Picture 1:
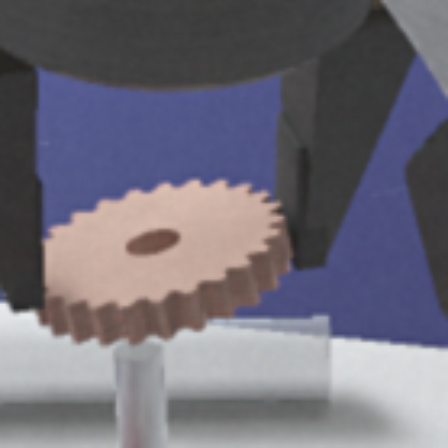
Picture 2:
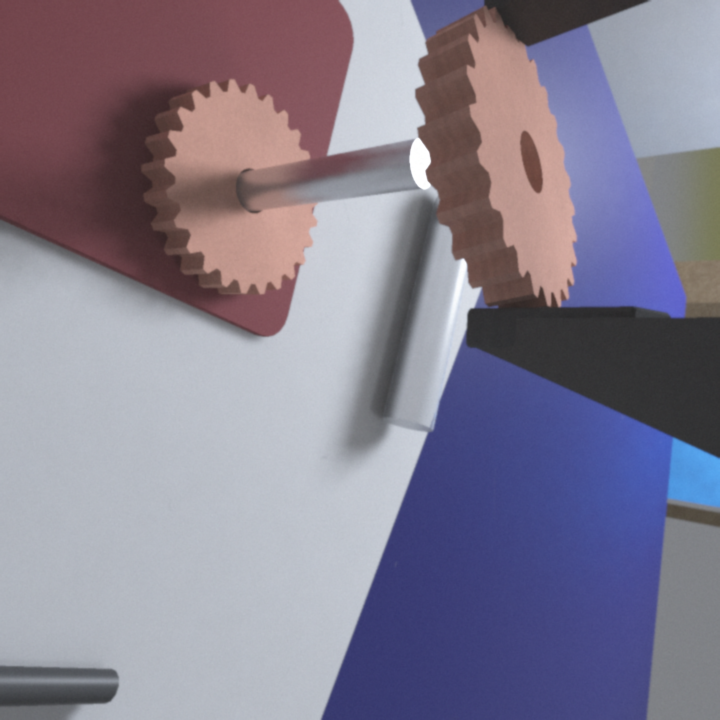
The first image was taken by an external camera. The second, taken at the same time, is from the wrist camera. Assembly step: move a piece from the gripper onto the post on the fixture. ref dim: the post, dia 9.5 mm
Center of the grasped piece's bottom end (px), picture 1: (163, 280)
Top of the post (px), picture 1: (137, 349)
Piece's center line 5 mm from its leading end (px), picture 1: (156, 257)
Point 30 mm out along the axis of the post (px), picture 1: (129, 203)
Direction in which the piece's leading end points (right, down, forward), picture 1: [0.17, 0.84, 0.52]
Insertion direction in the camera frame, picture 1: [-0.01, 0.89, 0.46]
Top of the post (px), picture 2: (423, 163)
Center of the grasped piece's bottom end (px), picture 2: (486, 177)
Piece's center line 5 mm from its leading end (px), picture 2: (514, 168)
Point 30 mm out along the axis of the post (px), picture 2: (582, 137)
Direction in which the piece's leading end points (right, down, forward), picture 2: [-0.81, 0.13, 0.58]
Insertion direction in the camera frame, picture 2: [-0.81, -0.06, 0.59]
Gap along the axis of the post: 14.5 mm
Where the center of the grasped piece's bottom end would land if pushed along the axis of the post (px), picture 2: (416, 187)
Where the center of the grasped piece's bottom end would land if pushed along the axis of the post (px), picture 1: (166, 350)
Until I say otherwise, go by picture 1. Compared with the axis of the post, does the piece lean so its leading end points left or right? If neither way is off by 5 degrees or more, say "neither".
Right
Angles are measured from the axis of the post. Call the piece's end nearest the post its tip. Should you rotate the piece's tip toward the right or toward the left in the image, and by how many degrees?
Toward the left, 10.8°
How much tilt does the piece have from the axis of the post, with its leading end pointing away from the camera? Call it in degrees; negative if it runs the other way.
2.5
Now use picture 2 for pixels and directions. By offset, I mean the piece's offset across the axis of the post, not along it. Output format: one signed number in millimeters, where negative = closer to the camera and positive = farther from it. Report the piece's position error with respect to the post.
-3.6
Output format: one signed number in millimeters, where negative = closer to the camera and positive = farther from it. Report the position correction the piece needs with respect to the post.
3.6
